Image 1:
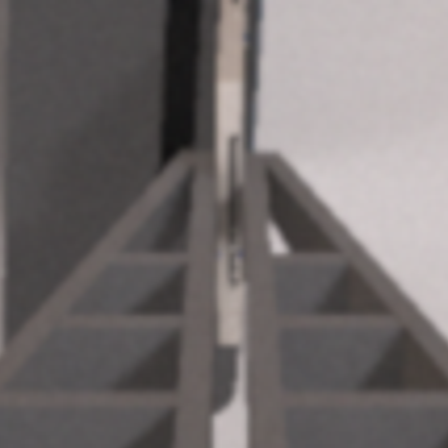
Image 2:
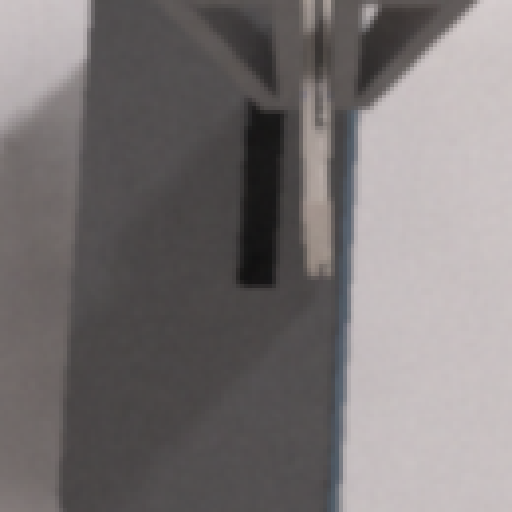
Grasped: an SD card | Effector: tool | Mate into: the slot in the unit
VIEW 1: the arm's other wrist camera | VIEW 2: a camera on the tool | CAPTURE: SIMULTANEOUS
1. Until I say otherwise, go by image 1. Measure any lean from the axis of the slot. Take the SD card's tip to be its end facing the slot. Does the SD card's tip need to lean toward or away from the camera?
It needs to lean toward the camera.

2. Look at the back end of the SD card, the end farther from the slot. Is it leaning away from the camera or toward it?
Toward it

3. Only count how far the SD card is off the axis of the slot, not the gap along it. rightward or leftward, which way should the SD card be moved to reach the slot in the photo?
leftward

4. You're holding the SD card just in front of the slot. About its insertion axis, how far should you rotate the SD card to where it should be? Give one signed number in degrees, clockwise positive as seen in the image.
+3°

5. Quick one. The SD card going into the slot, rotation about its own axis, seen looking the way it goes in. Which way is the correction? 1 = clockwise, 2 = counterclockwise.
1

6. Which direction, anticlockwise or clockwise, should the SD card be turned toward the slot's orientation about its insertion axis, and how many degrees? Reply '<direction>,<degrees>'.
clockwise,3
